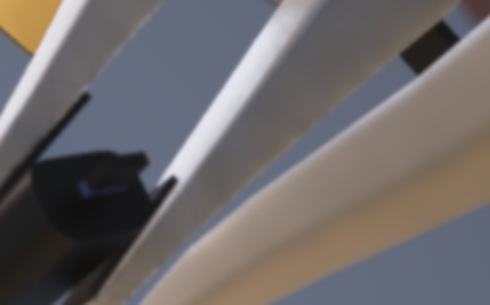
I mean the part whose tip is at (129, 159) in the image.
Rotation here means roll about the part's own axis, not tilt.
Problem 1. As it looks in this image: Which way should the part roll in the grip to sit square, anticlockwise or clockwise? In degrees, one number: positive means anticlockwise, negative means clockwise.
30.1

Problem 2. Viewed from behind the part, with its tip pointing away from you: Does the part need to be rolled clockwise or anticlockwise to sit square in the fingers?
Clockwise

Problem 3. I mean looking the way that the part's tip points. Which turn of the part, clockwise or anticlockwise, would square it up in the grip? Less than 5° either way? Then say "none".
Clockwise

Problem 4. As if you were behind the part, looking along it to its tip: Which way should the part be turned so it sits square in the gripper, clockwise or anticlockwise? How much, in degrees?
30.1° clockwise
